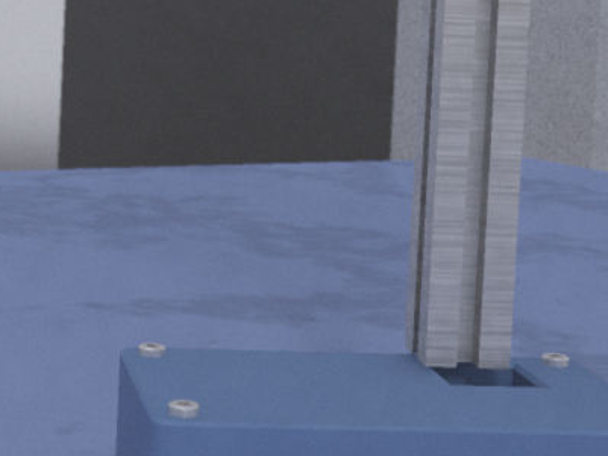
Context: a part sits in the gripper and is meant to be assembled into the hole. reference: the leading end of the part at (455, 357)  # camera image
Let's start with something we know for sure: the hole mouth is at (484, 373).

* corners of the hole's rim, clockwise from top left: (427, 361), (513, 363), (544, 386), (454, 384)
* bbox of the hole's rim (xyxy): [427, 361, 544, 386]
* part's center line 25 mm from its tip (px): (463, 220)
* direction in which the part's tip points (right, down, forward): [-0.04, 1.00, 0.05]
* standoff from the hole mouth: 1.2 mm
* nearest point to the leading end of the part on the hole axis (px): (484, 366)
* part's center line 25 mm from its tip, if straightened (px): (463, 220)
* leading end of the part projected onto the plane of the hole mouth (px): (455, 364)

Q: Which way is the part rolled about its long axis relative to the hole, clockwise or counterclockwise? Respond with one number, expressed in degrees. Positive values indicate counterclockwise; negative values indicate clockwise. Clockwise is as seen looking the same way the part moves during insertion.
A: -2

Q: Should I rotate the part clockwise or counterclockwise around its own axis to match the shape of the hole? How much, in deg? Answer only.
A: 2 degrees counterclockwise

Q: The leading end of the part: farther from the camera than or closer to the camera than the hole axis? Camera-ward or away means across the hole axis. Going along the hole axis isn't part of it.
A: farther

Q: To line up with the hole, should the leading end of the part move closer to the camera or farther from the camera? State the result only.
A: closer

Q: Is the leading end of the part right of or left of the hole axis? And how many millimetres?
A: 5.1 mm left

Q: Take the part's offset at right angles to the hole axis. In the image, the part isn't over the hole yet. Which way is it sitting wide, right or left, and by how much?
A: Left, 5.1 mm
